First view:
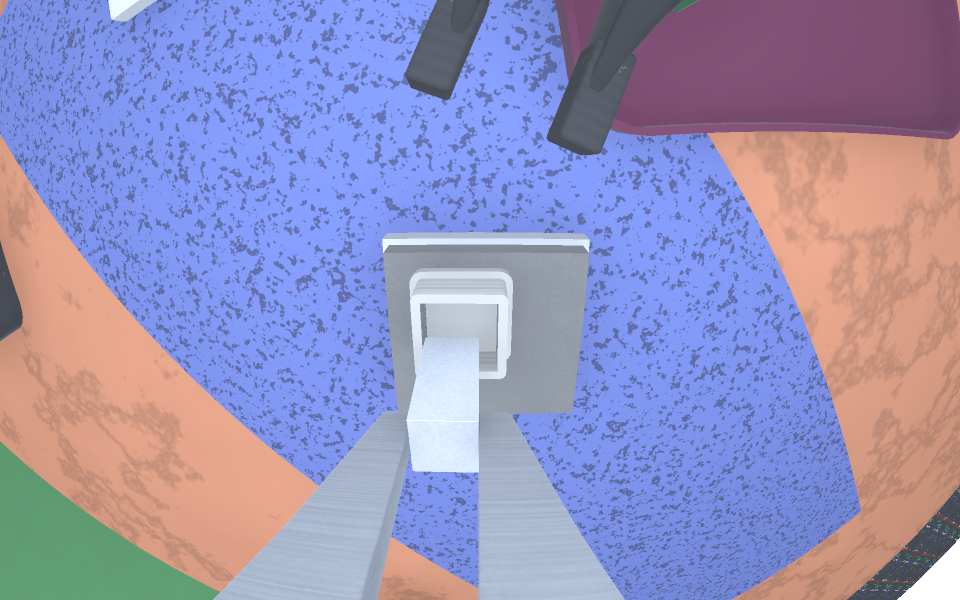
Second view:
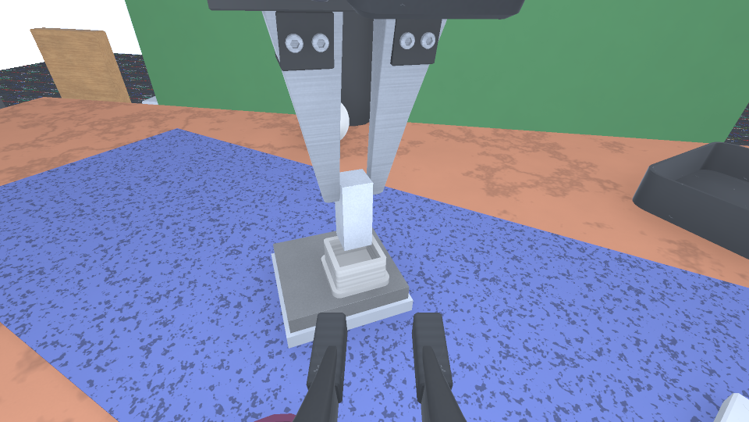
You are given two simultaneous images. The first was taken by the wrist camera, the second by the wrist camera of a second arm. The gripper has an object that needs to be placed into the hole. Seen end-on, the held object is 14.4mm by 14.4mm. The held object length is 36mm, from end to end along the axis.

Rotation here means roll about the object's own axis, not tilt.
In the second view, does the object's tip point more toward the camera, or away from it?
Away
